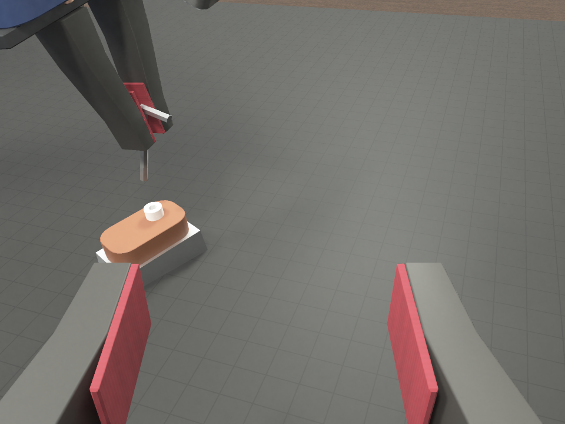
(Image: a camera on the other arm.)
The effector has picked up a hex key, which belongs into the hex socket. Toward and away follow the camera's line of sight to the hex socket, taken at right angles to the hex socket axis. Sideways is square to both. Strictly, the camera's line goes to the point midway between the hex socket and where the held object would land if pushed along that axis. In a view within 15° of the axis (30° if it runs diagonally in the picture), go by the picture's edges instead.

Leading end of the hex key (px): [143, 179]
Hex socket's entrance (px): [152, 206]
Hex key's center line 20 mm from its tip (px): [144, 150]
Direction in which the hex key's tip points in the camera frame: [-0.16, 0.79, 0.60]
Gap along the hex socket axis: 20.1 mm
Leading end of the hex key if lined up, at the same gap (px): [144, 179]
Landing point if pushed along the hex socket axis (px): [152, 206]
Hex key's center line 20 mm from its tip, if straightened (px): [134, 150]

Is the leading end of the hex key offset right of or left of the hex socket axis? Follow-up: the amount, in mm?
0.1 mm left

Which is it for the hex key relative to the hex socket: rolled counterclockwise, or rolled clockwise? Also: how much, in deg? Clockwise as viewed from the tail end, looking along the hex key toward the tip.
Hard to tell from this view: somewhere between 8° clockwise and 46° counterclockwise. A closer look or another angle would help.

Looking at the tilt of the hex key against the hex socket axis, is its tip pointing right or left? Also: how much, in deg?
14° left

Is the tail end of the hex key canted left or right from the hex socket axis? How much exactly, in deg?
14° right
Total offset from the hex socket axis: 0.3 mm
